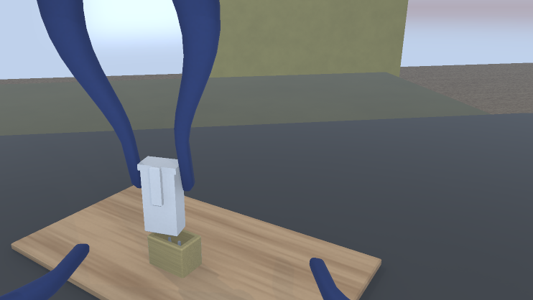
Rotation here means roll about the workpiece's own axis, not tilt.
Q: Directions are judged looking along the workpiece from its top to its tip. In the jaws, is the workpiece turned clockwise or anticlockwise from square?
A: clockwise
